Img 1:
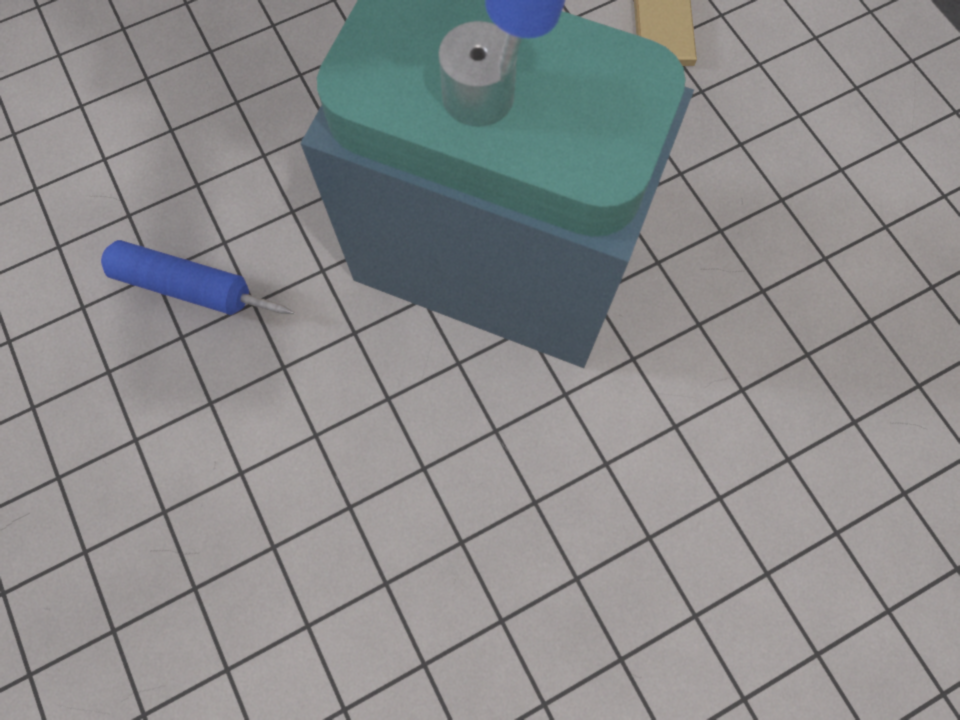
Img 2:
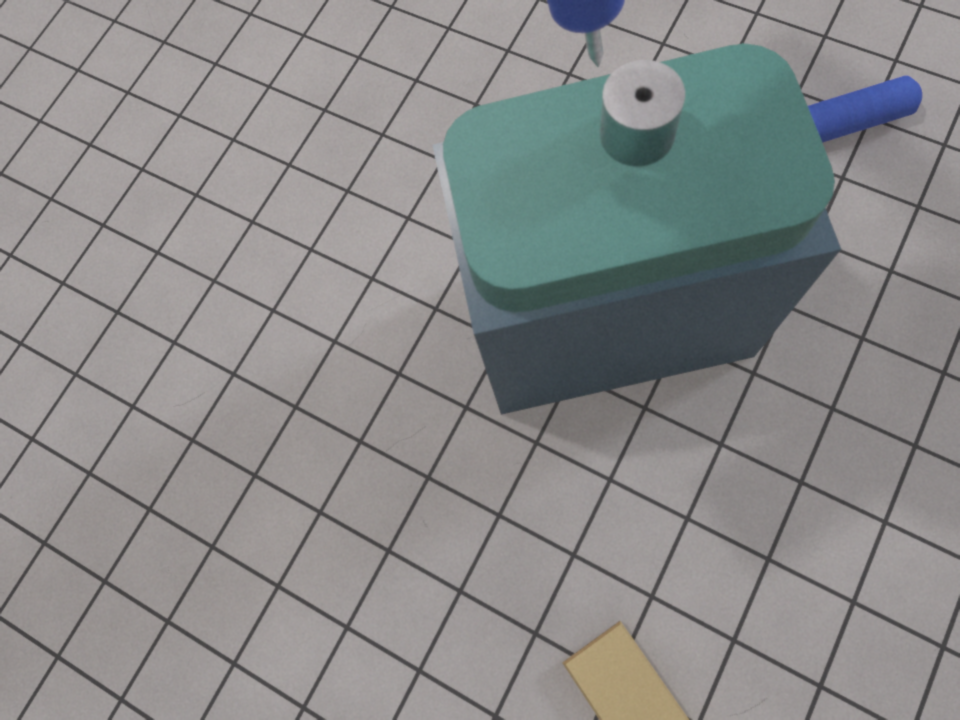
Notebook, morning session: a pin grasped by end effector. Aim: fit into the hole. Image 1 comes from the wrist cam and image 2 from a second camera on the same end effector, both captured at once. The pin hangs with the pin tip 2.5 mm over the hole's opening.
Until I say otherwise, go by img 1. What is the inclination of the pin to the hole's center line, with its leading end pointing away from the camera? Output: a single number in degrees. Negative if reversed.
1

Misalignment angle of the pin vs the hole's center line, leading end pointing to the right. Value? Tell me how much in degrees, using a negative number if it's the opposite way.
-9

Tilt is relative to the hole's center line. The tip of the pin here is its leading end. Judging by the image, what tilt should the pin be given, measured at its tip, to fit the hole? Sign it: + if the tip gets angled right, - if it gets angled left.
9°

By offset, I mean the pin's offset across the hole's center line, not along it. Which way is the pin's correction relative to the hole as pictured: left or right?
Left

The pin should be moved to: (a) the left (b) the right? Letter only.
a

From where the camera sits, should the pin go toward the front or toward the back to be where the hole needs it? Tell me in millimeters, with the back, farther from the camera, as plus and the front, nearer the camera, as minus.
+7.5 mm

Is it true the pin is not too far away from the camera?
Yes

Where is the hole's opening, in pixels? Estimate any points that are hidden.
[478, 53]

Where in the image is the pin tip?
[501, 80]

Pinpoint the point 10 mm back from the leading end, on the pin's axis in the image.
[513, 40]

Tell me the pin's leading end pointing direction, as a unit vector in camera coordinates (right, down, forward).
[-0.15, 0.29, 0.94]

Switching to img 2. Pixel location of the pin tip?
[598, 66]

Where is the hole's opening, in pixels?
[643, 94]

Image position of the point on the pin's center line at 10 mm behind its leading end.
[591, 29]

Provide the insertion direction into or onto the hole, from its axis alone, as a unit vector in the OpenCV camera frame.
[0.10, 0.29, 0.95]

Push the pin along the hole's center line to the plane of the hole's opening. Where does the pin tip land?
[597, 76]

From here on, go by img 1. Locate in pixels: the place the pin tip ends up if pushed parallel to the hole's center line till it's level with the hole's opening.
[501, 90]
